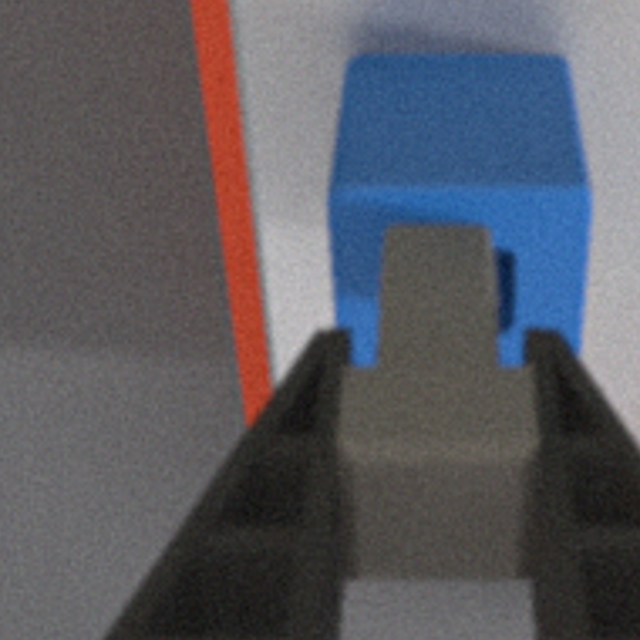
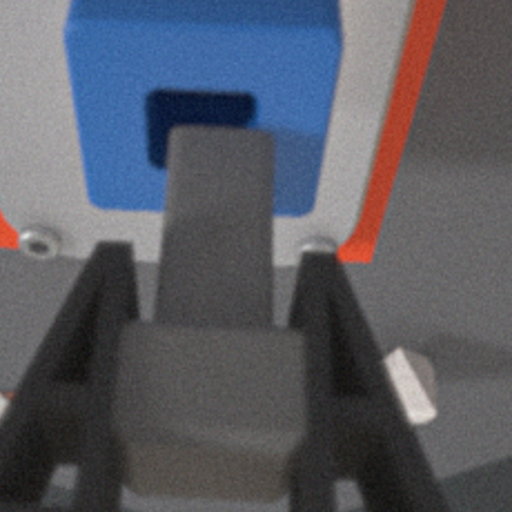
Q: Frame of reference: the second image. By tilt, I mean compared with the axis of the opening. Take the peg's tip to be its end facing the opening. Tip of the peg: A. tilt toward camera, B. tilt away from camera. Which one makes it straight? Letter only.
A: B
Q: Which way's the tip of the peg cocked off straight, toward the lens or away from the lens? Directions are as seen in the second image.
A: Toward
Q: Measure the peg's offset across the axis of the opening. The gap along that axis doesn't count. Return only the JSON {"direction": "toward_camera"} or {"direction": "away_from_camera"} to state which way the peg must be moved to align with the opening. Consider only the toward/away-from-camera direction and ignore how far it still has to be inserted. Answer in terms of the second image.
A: {"direction": "toward_camera"}
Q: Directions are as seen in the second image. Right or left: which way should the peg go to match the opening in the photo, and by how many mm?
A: Left, 1.9 mm
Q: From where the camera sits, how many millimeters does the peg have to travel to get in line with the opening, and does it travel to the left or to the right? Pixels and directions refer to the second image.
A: 1.9 mm, to the left
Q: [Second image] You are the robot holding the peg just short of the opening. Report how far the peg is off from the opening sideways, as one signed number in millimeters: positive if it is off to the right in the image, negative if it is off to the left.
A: +1.9 mm
